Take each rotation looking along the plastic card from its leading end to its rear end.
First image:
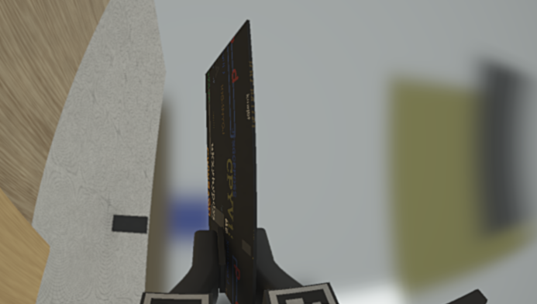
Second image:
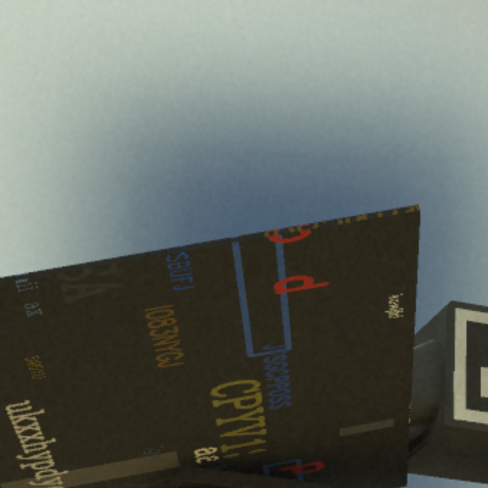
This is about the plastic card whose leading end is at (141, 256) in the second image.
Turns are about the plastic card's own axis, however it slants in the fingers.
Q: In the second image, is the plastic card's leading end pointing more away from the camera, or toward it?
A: toward
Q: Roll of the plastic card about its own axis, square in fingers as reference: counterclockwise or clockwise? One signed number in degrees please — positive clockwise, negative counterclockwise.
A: -13
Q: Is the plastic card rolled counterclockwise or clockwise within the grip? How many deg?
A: 13° counterclockwise
